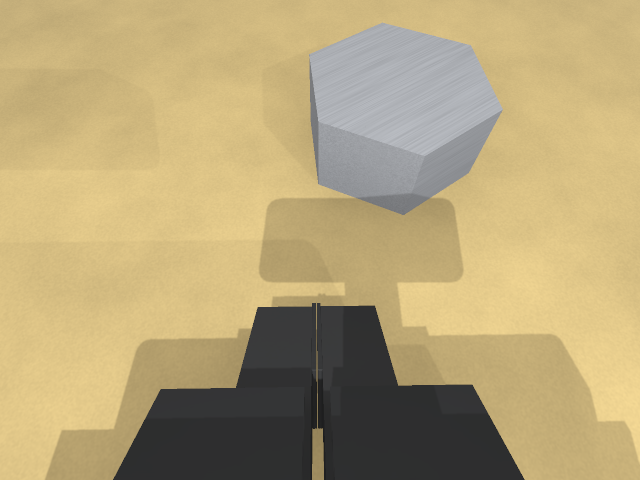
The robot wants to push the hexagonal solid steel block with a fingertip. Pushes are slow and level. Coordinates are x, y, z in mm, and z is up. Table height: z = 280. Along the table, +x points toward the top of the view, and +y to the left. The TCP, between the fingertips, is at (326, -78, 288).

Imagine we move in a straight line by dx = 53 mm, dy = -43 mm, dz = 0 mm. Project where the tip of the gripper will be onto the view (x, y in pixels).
(448, 168)

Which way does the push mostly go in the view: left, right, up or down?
up

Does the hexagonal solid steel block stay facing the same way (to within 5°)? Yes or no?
No

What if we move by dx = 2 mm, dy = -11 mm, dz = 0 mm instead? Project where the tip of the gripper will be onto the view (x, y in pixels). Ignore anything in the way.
(359, 320)
